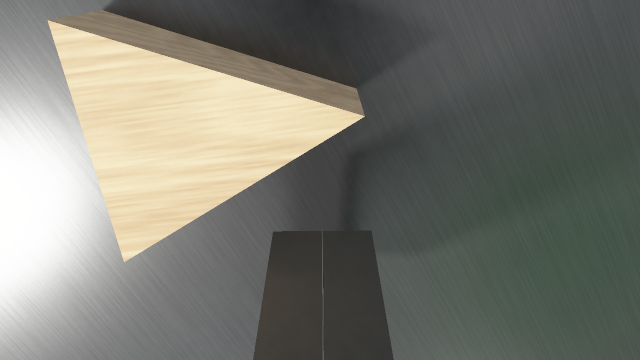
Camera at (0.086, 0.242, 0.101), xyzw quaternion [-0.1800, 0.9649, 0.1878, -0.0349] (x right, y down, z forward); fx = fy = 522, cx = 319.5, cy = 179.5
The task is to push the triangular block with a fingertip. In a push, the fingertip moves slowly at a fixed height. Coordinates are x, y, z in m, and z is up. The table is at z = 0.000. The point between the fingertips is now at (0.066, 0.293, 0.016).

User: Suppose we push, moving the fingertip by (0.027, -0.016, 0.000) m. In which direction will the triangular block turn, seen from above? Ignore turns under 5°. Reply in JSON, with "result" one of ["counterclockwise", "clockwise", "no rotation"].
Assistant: {"result": "no rotation"}

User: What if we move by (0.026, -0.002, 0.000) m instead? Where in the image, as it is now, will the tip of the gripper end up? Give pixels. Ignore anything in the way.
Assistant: (191, 227)
